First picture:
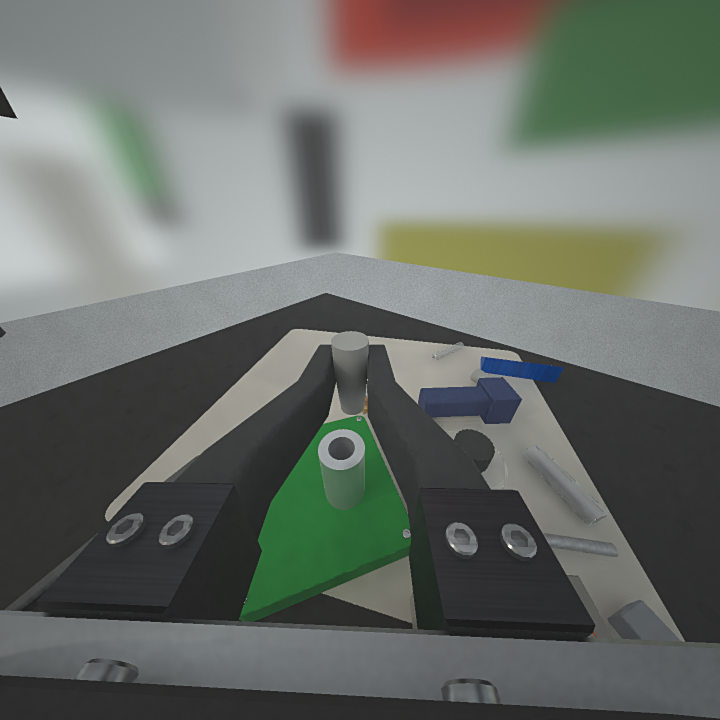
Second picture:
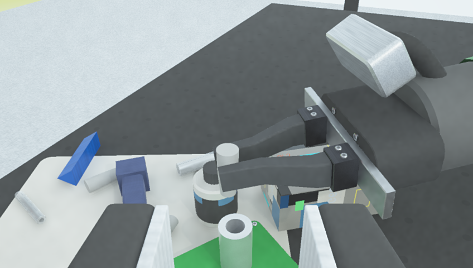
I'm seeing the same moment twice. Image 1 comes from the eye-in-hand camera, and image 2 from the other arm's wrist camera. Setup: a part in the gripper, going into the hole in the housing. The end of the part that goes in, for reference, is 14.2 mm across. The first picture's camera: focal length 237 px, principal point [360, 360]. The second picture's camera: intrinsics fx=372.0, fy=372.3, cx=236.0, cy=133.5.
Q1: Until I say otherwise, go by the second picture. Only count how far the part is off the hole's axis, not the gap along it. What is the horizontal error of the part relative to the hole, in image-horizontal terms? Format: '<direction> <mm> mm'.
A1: left 4 mm

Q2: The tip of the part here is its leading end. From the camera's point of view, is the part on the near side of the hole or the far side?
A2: The far side.

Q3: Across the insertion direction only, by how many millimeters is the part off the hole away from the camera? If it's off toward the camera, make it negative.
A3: +6 mm

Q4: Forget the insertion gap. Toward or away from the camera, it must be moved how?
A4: Toward the camera
